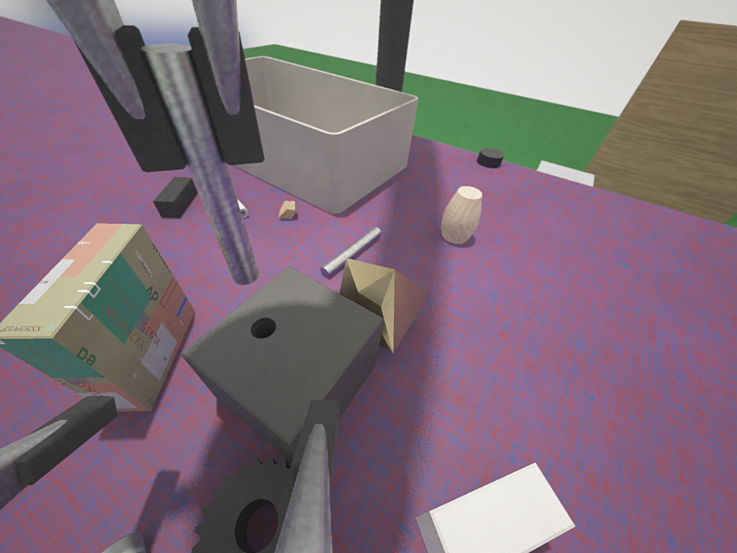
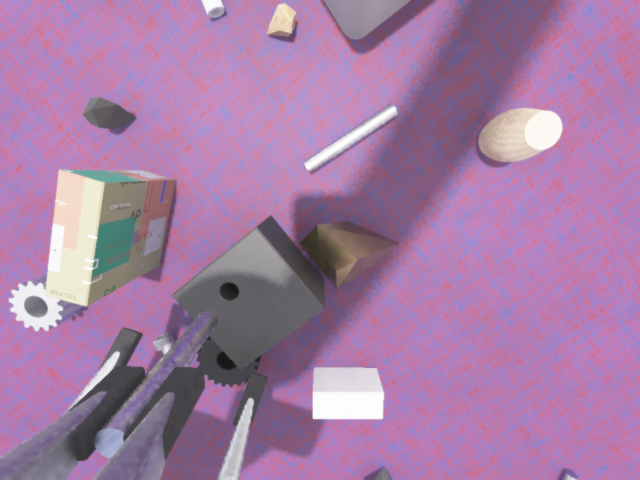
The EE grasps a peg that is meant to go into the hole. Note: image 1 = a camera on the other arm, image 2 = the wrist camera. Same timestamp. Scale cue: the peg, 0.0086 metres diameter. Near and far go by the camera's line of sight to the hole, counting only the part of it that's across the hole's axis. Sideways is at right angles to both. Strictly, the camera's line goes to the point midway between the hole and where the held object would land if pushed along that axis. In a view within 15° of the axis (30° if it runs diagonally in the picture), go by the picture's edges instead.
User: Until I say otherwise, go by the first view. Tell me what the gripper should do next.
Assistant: It's lined up and straight, so guide it straight in.
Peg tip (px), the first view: (246, 275)
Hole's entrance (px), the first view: (263, 327)
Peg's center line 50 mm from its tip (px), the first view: (190, 116)
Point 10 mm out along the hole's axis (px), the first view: (258, 313)
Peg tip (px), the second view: (208, 319)
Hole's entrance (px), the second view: (229, 291)
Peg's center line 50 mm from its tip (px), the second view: (141, 405)
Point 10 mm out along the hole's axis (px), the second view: (223, 299)
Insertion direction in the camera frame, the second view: [0.01, -0.21, 0.98]
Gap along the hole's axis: 31.6 mm
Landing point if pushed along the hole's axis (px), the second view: (229, 291)
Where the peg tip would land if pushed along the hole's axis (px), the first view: (264, 327)
